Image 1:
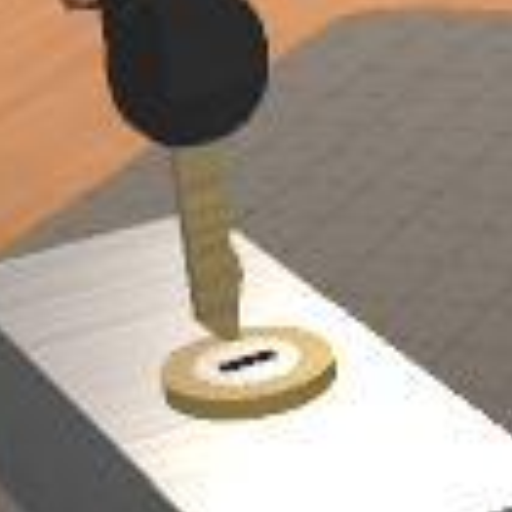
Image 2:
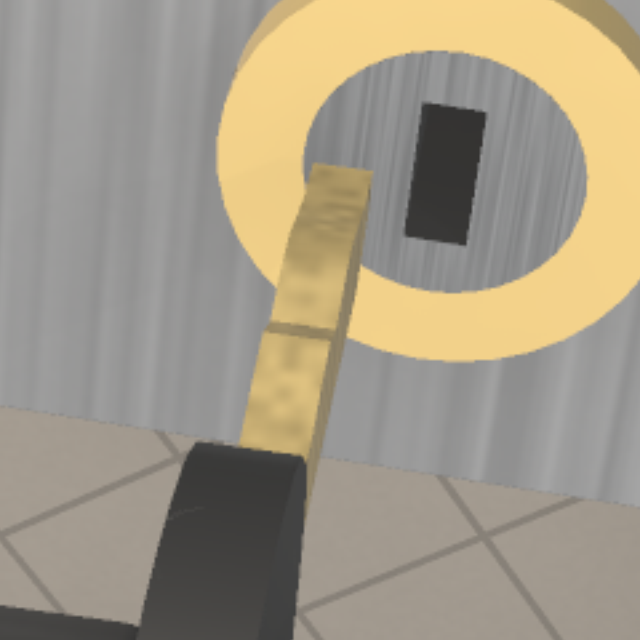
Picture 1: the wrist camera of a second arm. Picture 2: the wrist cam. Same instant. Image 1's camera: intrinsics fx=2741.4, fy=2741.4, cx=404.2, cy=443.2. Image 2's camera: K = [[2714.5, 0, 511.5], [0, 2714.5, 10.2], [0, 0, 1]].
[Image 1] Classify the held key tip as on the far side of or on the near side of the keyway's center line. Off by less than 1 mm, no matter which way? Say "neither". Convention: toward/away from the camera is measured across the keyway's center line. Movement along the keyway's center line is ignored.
Far side
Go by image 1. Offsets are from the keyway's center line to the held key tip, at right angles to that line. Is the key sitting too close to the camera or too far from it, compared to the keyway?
Too far
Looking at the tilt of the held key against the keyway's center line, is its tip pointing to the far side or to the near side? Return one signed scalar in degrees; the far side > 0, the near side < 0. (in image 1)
0
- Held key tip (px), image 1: x=228, y=336
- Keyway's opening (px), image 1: x=247, y=361
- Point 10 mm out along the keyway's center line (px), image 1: x=236, y=286
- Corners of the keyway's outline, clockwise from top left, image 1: x=214, y=365, x=270, y=349, x=280, y=357, x=223, y=373
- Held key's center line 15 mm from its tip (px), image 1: x=211, y=223
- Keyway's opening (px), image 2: x=444, y=174
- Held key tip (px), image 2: x=341, y=186
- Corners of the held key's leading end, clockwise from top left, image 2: x=313, y=162, x=373, y=170, x=368, y=210, x=309, y=202
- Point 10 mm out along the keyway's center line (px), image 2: x=421, y=298
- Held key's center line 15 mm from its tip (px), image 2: x=293, y=384
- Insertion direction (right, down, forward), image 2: [0.08, -0.48, 0.87]
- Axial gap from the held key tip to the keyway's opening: 1.8 mm
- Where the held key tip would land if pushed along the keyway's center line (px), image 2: x=346, y=165
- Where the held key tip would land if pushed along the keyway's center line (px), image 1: x=230, y=350
